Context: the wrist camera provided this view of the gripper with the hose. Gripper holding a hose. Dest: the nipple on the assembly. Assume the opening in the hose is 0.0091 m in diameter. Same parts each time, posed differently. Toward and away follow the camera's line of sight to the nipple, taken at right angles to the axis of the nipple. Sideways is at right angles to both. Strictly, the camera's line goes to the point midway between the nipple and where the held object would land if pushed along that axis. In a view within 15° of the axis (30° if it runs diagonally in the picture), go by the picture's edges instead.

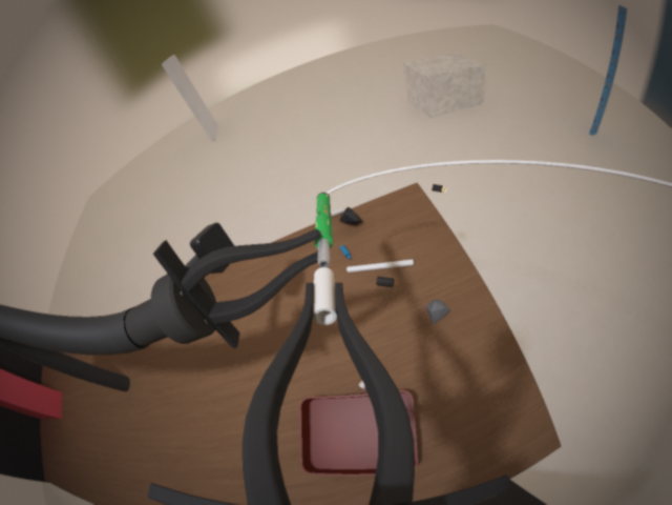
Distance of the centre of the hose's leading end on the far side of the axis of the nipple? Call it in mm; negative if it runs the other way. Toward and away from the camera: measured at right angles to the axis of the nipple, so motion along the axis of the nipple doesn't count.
0.0
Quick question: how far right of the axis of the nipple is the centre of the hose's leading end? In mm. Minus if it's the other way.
0.0

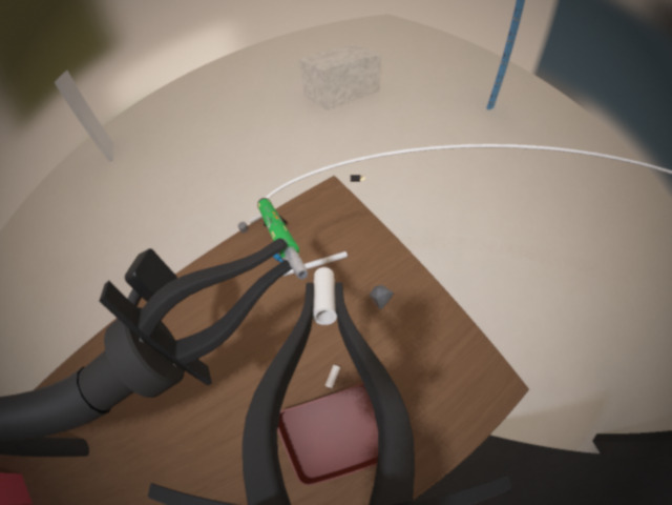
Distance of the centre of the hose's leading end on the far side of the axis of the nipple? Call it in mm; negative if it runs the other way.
6.9
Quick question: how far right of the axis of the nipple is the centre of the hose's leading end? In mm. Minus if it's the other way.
11.1
